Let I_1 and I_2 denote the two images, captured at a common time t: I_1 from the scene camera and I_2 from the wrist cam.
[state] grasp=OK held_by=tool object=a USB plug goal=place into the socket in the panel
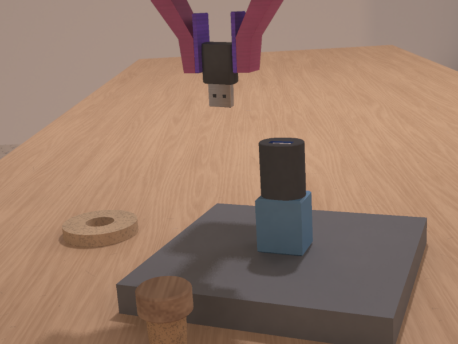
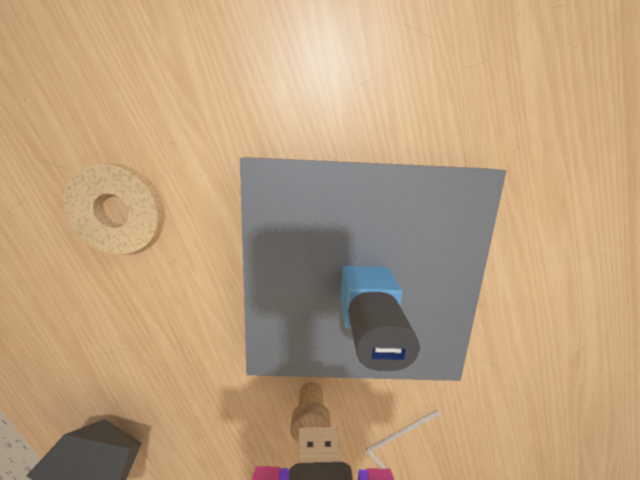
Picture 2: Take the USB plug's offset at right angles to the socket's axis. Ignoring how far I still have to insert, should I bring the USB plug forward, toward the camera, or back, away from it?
I should bring it forward.
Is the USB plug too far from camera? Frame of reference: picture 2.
Yes
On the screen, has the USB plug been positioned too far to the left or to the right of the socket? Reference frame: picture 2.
It has been positioned too far to the left.
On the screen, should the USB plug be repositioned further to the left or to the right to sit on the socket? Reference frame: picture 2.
It should be repositioned further to the right.
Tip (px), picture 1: (221,106)
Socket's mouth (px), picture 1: (281,142)
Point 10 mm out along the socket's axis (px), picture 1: (280,123)
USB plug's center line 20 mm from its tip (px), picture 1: (220,66)
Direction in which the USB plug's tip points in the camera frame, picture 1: [0.03, 0.95, 0.32]
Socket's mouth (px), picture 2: (388,353)
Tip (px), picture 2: (317,431)
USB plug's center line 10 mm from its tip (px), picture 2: (319,464)
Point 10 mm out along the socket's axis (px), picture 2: (395,372)
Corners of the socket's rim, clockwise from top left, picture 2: (372,347), (406,348), (404,360), (371,359)
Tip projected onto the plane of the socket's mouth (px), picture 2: (317,382)
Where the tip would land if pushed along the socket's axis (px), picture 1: (224,146)
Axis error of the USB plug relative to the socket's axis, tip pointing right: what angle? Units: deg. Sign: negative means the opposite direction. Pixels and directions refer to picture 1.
-1
